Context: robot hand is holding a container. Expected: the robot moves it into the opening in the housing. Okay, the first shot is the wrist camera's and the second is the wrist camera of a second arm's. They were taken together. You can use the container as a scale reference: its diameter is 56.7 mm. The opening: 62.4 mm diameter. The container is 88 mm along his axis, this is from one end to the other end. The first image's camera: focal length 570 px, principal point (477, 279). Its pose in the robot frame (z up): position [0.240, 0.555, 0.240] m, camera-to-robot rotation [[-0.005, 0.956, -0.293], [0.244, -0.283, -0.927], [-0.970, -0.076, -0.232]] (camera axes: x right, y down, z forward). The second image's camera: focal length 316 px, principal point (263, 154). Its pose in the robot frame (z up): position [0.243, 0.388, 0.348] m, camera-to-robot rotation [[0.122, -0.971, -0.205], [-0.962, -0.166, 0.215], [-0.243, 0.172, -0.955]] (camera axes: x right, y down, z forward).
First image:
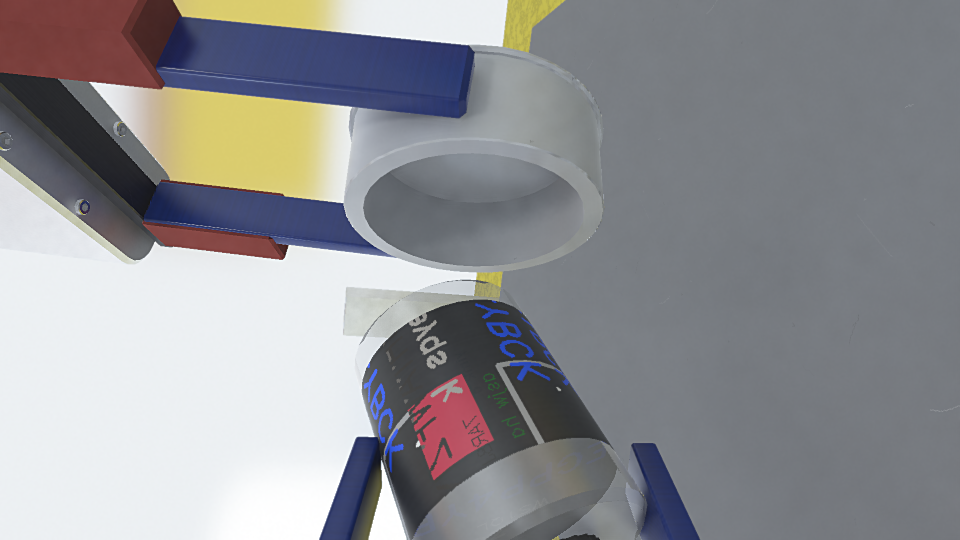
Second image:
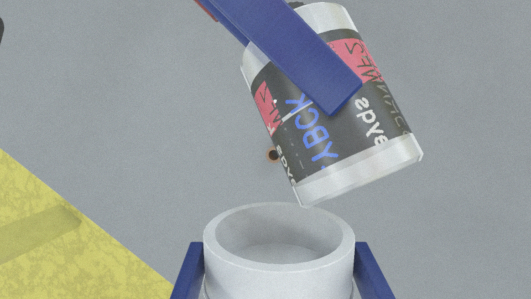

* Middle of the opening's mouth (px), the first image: (473, 219)
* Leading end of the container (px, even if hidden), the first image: (440, 344)
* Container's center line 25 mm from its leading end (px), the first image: (467, 403)
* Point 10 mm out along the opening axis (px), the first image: (472, 250)
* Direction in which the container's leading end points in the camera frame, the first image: [-0.37, -0.61, 0.70]
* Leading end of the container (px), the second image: (361, 185)
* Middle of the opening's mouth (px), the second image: (278, 228)
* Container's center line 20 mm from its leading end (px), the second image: (341, 144)
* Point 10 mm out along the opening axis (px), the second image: (278, 209)
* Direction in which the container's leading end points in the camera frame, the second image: [0.39, 0.90, -0.20]
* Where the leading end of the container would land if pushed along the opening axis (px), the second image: (357, 239)
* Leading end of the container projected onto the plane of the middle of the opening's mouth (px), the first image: (443, 271)

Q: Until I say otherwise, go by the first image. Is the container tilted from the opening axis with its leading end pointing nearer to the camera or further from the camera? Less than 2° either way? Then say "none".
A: Further

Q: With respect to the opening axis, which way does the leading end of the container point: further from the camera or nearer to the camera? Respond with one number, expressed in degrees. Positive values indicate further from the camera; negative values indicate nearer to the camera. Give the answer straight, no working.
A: 25.8

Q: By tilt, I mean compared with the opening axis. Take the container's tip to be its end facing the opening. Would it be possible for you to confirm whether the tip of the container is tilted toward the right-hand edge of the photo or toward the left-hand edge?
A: It is tilted toward the left-hand edge.

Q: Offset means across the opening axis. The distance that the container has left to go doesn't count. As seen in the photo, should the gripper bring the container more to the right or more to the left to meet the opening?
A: It should bring it more to the right.

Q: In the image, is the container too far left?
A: Yes

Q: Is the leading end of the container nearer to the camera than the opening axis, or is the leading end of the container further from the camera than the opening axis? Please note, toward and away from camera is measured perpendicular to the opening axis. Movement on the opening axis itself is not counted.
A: Further

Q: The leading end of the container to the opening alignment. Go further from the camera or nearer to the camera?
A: Nearer
